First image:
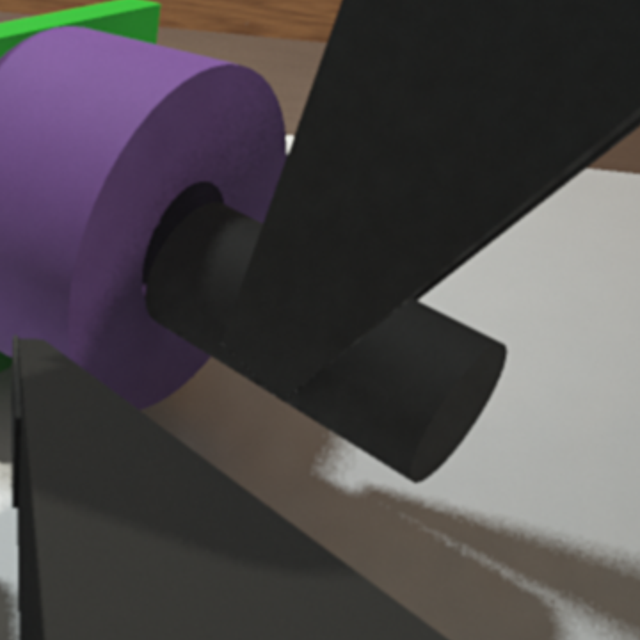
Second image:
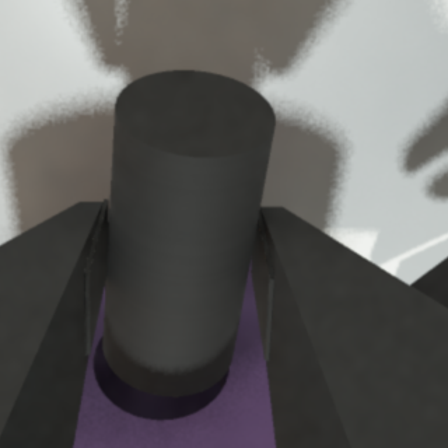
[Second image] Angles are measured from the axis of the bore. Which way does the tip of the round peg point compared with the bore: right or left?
Left
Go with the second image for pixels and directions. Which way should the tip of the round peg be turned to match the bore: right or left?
Right
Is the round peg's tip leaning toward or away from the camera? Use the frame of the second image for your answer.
It's leaning toward the camera.
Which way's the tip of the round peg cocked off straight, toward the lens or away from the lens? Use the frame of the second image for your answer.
Toward
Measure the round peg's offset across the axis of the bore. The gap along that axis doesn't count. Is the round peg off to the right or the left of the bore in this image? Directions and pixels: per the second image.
The right
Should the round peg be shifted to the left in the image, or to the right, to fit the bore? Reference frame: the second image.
It should be shifted to the left.
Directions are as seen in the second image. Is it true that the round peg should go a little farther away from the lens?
No
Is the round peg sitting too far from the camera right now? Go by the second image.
Yes
